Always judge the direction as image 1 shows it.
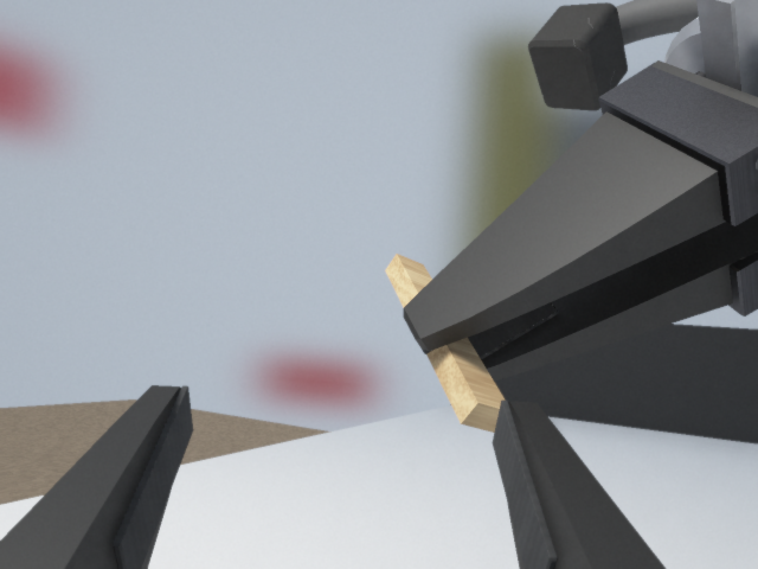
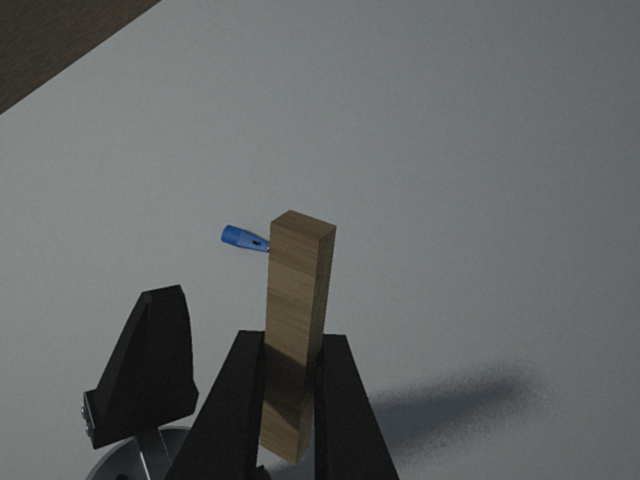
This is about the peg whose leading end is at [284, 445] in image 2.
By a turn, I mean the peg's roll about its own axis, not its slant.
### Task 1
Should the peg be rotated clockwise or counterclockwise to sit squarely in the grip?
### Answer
clockwise

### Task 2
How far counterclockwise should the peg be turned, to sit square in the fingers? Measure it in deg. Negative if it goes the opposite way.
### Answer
-30

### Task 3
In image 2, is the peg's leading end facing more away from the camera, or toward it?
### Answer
away
